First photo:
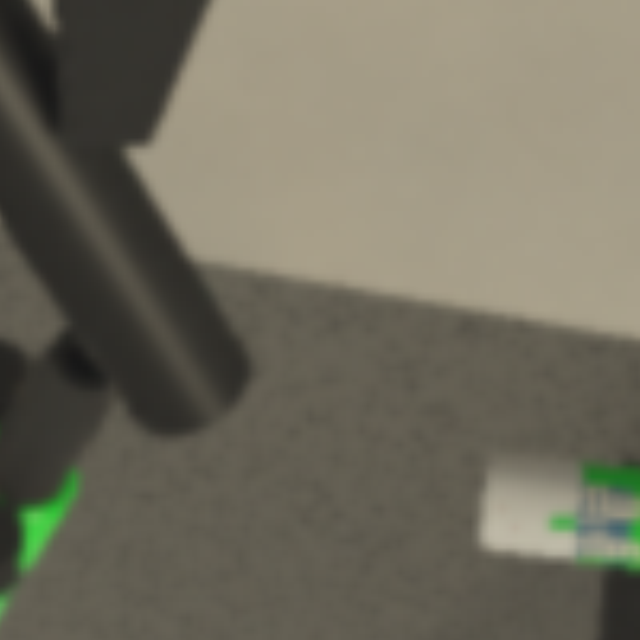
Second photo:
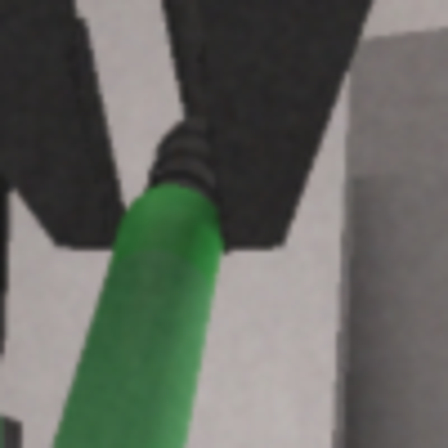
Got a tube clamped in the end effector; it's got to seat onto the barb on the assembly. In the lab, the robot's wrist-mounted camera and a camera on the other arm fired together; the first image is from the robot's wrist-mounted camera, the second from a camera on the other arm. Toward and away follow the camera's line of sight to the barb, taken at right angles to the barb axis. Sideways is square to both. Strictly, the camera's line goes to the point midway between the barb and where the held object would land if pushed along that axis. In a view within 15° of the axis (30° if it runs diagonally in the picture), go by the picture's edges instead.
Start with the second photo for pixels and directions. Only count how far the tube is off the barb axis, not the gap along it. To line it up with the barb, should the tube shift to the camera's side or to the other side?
the camera's side
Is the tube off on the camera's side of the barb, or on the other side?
the other side
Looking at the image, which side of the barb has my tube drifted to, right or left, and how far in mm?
Right, 6.3 mm
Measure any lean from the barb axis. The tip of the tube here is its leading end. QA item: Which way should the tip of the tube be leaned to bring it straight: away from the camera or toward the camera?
The tip should be leaned 41.0° toward the camera.
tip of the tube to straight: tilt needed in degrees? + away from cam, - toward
-41.0°
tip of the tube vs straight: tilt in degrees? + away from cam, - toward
+41.0°
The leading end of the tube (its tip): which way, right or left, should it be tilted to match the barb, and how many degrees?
Left, 21.6°
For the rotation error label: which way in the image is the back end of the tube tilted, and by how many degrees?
Left, 21.6°
